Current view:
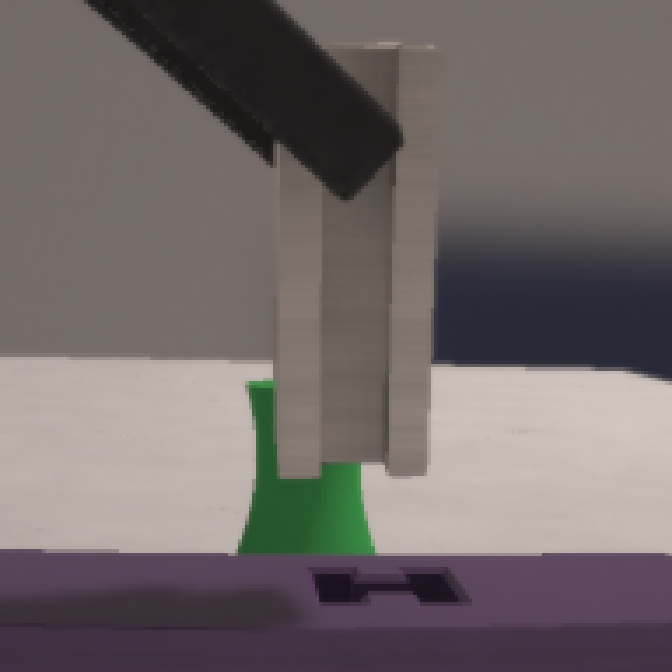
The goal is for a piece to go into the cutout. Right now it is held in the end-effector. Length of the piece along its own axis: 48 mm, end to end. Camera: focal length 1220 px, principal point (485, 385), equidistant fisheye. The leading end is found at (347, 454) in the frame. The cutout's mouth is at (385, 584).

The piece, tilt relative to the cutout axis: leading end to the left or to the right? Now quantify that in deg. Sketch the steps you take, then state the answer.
Leading end at (347, 454)
30 mm back along its center line: (351, 205)
If it were straight, that would be at (355, 203)
The difference has a component of 2.9 px to the left
At about 8.58 px/mm, that's 2.9 / 8.58 = 0.3 mm
Its back end leans asin(0.3 / 30) = 1° that way, so its leading end points to the right
So: right, 1°
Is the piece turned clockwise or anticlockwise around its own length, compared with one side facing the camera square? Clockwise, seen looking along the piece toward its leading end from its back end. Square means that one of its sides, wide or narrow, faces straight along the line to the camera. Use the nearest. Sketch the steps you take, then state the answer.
Across its leading end, its midline runs from (279, 455) to (413, 453)
Square to the camera, that would run from (279, 453) to (414, 455)
So it's rolled about 5° anticlockwise
So: anticlockwise
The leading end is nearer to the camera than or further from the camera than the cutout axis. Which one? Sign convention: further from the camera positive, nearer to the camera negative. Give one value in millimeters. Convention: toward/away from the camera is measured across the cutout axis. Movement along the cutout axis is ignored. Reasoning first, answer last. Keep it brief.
Leading end at (347, 454), cutout at (385, 584)
Gap along the axis ≈ 17.3 mm
Pushed straight in, it lands at (344, 594)
Its miss has a component of 11.1 px nearer to the camera
Scale that way ≈ 1.98 px/mm
Offset = 11.1 / 1.98 = 5.6 mm
So: -5.6
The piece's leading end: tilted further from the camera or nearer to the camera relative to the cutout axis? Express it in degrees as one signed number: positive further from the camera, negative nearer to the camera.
12
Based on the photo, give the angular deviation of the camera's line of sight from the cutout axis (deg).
76°
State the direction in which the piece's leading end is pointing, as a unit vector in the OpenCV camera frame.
[-0.04, 0.96, 0.28]
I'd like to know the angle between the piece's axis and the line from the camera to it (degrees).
70°
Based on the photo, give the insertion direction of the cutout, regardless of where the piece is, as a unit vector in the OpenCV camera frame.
[-0.04, 1.00, 0.08]
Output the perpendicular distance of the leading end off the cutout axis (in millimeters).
7.6 mm
